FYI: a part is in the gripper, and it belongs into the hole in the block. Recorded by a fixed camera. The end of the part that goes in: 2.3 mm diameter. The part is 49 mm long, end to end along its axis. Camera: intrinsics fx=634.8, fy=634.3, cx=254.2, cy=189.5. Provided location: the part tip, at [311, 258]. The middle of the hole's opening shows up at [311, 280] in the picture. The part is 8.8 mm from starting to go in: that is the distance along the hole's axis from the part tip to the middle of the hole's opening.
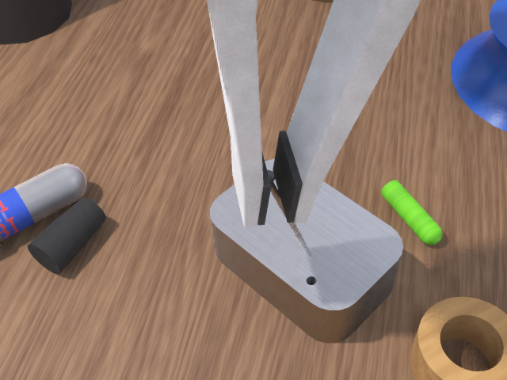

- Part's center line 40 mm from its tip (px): [275, 193]
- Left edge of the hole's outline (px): [306, 280]
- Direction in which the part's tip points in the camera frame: [0.35, 0.60, 0.72]
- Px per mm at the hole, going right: 2.7
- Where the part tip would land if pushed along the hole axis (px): [310, 271]

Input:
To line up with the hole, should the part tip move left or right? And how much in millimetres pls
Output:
0 mm

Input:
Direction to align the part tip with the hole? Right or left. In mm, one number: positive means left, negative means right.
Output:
0

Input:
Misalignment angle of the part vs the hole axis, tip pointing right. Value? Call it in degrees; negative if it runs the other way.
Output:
+18.3

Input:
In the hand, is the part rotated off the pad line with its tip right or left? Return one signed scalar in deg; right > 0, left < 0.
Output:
+26.1

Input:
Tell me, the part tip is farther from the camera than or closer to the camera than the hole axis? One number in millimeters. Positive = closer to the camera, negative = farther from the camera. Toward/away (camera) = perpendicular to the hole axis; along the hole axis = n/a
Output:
-4
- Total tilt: 18.4 degrees
